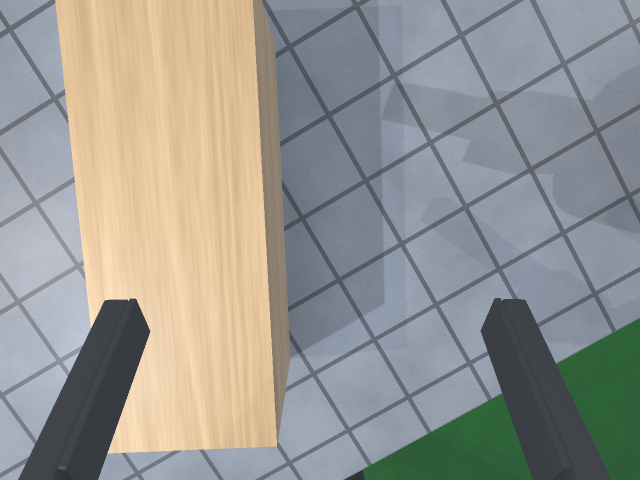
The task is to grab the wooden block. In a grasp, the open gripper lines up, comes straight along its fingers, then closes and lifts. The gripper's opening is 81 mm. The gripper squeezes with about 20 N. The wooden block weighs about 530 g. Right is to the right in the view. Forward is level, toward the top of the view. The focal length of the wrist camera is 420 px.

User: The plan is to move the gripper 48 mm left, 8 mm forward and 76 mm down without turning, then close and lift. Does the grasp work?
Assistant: Yes

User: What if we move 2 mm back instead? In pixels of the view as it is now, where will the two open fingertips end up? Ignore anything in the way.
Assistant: [144, 324] and [486, 323]

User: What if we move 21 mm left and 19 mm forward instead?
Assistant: [46, 232] and [399, 232]

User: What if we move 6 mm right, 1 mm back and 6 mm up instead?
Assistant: [157, 326] and [522, 326]

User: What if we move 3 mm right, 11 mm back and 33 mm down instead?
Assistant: [198, 316] and [453, 316]
